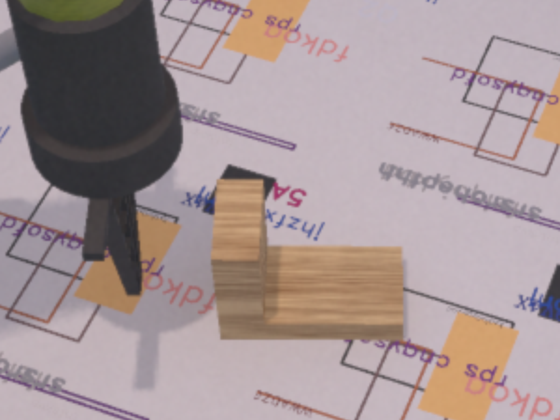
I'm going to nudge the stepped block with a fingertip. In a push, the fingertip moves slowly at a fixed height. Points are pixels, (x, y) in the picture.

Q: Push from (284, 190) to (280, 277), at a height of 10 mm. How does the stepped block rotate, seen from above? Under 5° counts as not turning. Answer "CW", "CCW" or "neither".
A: neither
